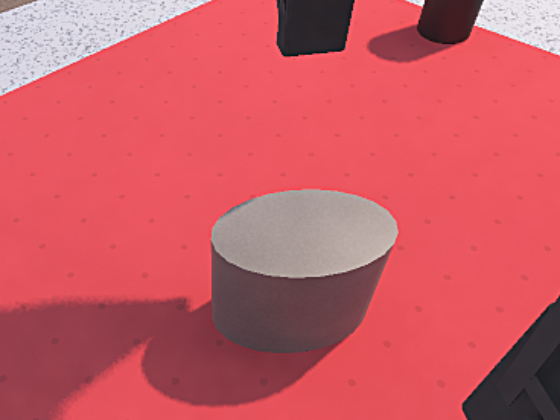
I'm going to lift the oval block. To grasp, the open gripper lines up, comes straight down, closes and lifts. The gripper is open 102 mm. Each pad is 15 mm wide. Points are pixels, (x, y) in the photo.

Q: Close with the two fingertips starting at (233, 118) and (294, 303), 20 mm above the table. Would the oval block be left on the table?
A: Yes.
